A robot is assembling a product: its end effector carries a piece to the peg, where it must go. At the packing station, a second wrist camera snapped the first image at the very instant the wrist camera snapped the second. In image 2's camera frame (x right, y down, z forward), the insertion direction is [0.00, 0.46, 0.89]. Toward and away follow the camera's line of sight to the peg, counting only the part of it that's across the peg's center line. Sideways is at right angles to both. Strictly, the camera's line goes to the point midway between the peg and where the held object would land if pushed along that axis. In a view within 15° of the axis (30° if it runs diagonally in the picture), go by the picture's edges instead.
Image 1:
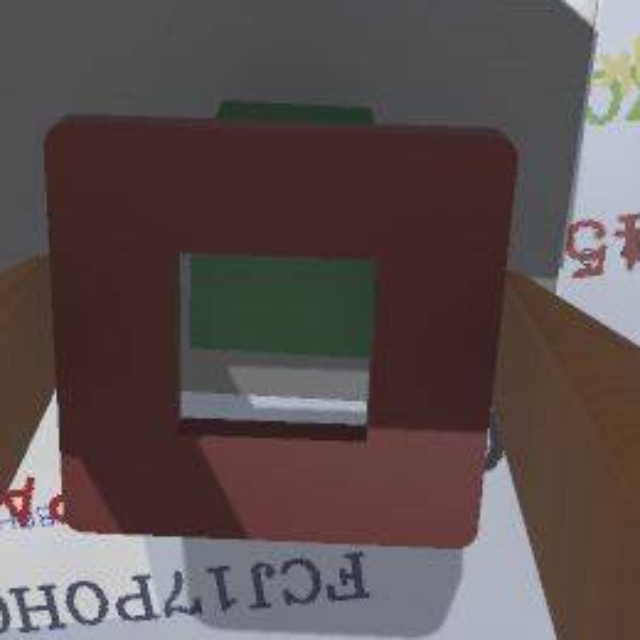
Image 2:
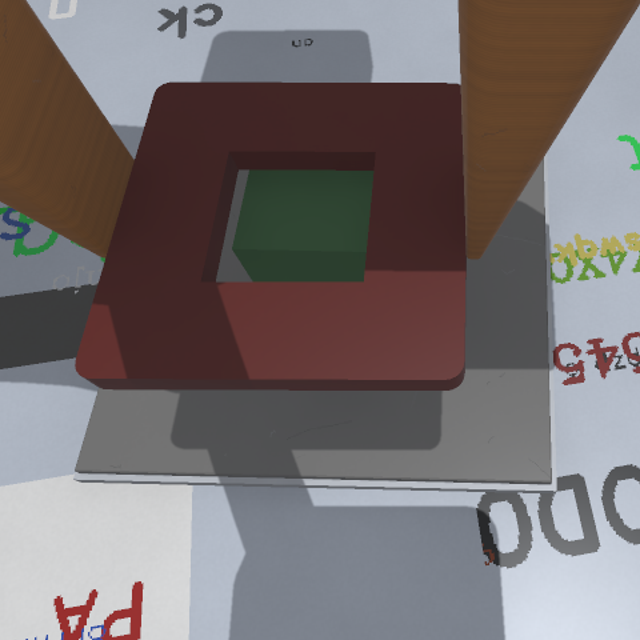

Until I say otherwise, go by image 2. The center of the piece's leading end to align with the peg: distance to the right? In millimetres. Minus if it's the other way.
4.3

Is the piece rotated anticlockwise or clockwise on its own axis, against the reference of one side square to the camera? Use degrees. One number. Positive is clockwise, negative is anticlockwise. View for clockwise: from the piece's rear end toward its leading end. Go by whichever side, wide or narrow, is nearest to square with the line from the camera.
27

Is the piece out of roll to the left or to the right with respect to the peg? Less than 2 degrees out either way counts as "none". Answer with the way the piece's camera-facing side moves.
none

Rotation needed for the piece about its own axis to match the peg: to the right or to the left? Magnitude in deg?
1 degree left

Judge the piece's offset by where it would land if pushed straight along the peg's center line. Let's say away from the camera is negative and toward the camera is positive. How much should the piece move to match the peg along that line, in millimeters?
-7.5 mm

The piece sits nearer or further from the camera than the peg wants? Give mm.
Nearer, 7.5 mm.
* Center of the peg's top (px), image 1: [283, 267]
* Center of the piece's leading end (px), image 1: [275, 335]
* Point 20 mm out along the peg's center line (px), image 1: [277, 325]
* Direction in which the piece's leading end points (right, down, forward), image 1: [0.04, -0.40, 0.92]
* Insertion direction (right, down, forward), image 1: [0.04, -0.40, 0.92]
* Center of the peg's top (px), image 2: [312, 191]
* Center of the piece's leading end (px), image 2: [300, 230]
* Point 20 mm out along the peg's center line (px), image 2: [282, 111]
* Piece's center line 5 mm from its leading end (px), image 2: [292, 213]
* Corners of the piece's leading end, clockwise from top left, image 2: [169, 101], [468, 103], [464, 391], [88, 390]
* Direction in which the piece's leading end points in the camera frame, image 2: [0.00, 0.46, 0.89]
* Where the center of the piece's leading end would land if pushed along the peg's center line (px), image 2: [302, 234]
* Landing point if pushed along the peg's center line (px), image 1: [276, 331]
